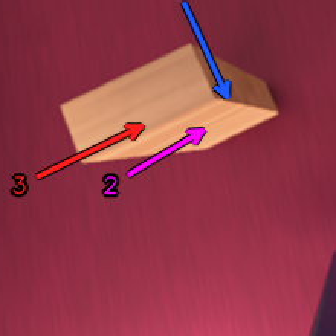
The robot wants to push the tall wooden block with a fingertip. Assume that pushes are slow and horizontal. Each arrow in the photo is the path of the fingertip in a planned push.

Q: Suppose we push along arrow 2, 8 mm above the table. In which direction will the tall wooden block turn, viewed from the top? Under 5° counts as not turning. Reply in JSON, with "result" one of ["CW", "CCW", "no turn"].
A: {"result": "no turn"}
